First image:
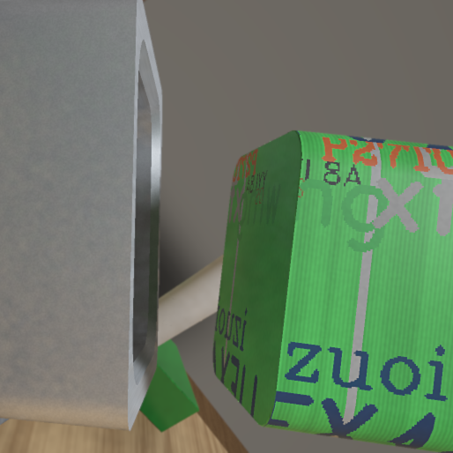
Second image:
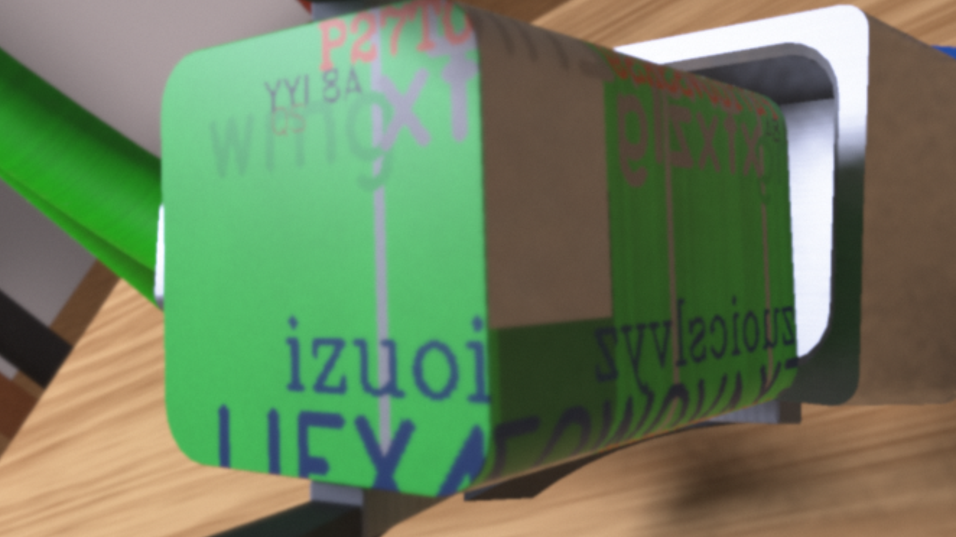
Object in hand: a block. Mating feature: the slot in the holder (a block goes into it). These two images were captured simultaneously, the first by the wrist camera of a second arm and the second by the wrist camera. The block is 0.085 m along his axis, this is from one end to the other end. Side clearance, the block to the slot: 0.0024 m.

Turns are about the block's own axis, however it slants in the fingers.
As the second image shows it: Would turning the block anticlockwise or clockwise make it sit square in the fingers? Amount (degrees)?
Clockwise, 2.2°
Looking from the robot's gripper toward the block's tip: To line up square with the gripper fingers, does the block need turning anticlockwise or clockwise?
Clockwise
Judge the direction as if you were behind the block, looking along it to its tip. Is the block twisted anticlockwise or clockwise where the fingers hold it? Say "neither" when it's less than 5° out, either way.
neither
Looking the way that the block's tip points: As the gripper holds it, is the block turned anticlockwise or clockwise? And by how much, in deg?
Anticlockwise, 2.2°
